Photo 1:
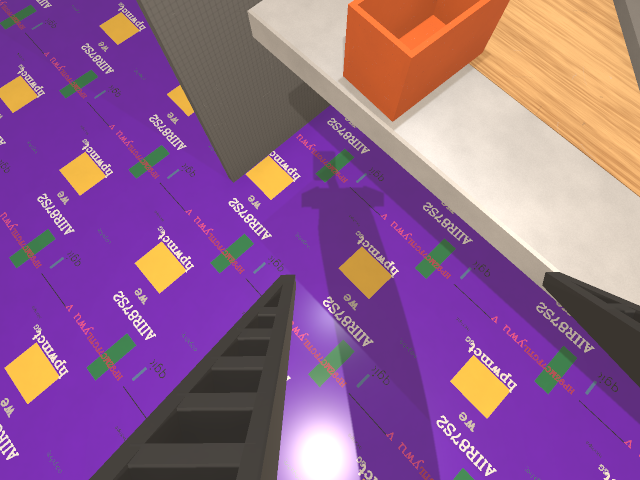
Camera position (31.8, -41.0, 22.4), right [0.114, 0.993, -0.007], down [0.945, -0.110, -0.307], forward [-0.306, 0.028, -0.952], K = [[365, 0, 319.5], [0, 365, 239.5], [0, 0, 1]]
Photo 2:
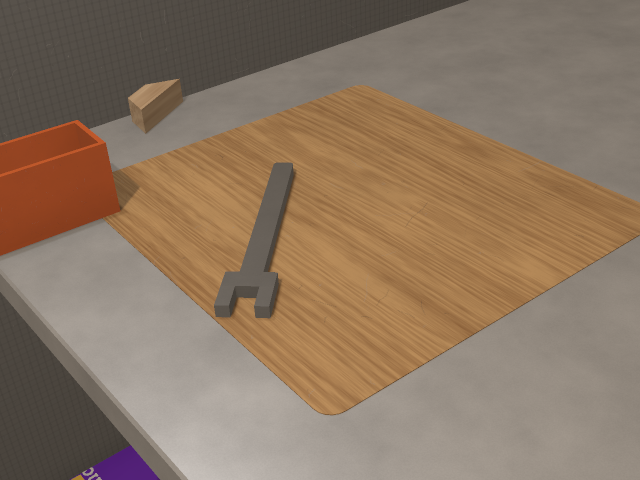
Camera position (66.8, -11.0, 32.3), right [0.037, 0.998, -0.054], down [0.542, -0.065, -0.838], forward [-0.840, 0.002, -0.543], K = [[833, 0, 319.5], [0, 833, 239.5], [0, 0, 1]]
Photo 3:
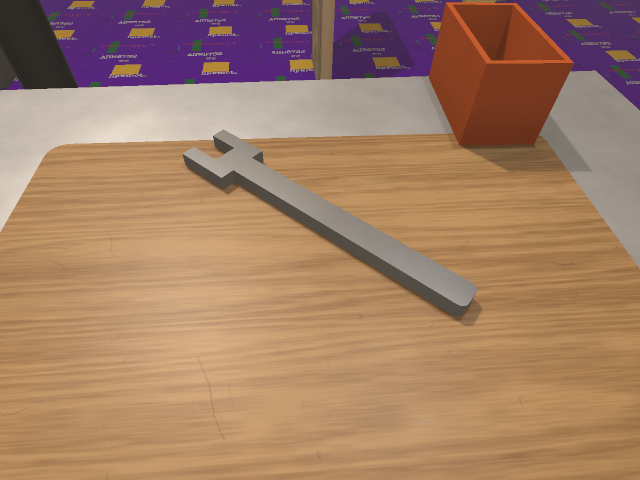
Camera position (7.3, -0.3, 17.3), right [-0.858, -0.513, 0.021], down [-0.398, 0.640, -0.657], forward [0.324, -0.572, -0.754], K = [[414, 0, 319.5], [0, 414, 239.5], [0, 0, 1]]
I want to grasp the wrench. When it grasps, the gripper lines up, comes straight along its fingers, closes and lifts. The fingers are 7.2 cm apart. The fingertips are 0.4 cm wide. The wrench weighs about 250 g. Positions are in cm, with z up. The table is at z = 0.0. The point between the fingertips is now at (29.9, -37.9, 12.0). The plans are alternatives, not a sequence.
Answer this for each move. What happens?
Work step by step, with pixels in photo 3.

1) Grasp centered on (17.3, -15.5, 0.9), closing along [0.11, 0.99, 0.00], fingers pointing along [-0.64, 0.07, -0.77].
Open fingertips: (259, 225) and (336, 160)
Their height above the table: 0.9 cm
Way in: clear.
The fingers overlap it by 0.2 cm from their tips.
Width at the pads: 1.5 cm
Once gripped, the pads press on it about 5° from head-on.
Weight: about 250 g
Center of mass: (304, 205)
The pads can hold that.
Answer: It's held firmly, and lifts cleanly.

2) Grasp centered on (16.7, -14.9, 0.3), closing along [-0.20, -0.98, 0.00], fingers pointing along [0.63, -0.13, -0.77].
Open fingertips: (257, 240) and (343, 178)
Their height above the table: 0.3 cm
Way in: clear.
The fingers overlap it by 1.0 cm from their tips.
Width at the pads: 1.6 cm
Once gripped, the pads press on it head-on.
Weight: about 250 g
Center of mass: (304, 205)
The pads can hold that.
Answer: It's held firmly, and lifts cleanly.

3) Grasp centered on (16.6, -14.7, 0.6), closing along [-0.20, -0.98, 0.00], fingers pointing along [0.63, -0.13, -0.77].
Open fingertips: (256, 239) and (344, 176)
Their height above the table: 0.6 cm
Way in: clear.
The fingers overlap it by 0.6 cm from their tips.
Width at the pads: 1.5 cm
Once gripped, the pads press on it head-on.
Weight: about 250 g
Center of mass: (304, 205)
The pads can hold that.
Answer: It's held firmly, and lifts cleanly.

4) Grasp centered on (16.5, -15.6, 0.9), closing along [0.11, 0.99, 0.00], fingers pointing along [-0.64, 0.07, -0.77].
Open fingertips: (272, 230) and (347, 163)
Their height above the table: 0.9 cm
Way in: clear.
The fingers overlap it by 0.3 cm from their tips.
Width at the pads: 1.5 cm
Once gripped, the pads press on it head-on.
Weight: about 250 g
Center of mass: (304, 205)
The pads can hold that.
Answer: It's held firmly, and lifts cleanly.

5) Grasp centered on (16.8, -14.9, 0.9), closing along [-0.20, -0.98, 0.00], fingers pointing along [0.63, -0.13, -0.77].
Open fingertips: (254, 232) and (342, 170)
Their height above the table: 0.9 cm
Way in: clear.
The fingers overlap it by 0.2 cm from their tips.
Width at the pads: 1.5 cm
Once gripped, the pads press on it about 5° from head-on.
Weight: about 250 g
Center of mass: (304, 205)
The pads can hold that.
Answer: It's held firmly, and lifts cleanly.
